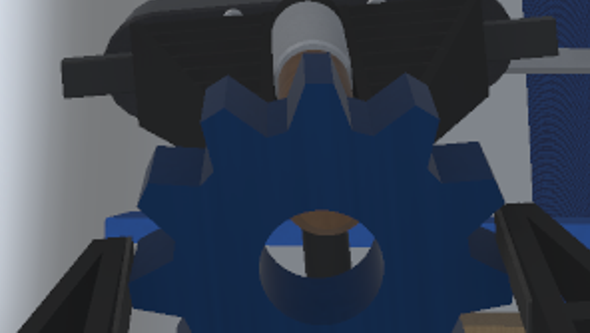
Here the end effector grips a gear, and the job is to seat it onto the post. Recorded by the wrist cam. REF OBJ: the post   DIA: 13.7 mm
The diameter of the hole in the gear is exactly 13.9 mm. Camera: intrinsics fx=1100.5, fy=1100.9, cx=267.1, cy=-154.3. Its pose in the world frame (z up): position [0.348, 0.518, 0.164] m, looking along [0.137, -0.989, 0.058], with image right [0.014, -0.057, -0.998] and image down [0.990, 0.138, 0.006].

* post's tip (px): (327, 198)
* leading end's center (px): (318, 224)
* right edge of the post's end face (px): (360, 194)
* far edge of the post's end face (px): (331, 229)
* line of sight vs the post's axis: 26°
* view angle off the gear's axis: 29°
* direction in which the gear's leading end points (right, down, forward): [0.01, -0.17, 0.99]
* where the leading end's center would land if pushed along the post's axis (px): (309, 132)
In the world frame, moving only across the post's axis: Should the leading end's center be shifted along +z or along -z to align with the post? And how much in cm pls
-z, 0.26 cm
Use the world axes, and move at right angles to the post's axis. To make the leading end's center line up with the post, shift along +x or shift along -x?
+x
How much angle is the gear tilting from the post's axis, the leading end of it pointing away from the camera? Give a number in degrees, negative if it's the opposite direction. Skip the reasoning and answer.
-2
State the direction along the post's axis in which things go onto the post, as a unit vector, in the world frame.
[0.00, -1.00, 0.06]
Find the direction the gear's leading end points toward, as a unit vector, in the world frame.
[-0.03, -1.00, 0.05]
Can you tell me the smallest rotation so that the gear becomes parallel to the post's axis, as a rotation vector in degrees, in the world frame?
[-1, 0, 2]
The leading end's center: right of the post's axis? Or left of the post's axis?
left
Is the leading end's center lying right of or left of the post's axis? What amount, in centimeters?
left, 0.16 cm
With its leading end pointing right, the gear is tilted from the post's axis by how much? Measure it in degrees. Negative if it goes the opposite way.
1
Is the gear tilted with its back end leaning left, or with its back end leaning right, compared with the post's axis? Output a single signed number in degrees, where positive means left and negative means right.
1
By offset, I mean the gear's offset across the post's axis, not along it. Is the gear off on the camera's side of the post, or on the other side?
the camera's side
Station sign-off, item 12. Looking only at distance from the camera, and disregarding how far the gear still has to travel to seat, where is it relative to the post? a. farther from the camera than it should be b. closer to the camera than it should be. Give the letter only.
b
